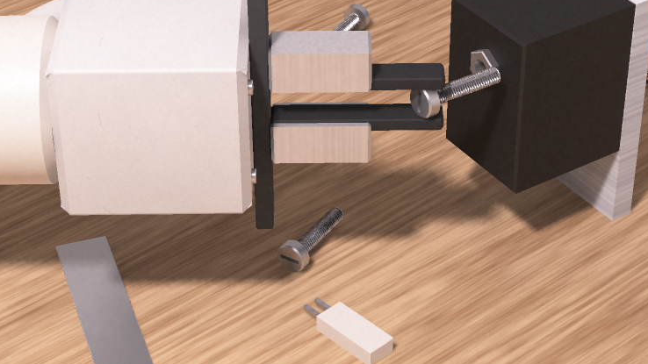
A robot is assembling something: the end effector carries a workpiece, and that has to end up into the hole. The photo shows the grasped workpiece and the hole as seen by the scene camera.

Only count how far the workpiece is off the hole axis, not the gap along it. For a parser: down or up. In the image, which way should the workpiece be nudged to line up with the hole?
up
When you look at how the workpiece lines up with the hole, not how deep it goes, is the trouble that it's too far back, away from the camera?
No
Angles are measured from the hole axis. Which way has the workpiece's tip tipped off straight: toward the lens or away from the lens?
Away from the lens, by 3°.
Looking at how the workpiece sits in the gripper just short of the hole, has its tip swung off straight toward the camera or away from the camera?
Its tip has swung 3° away from the camera.
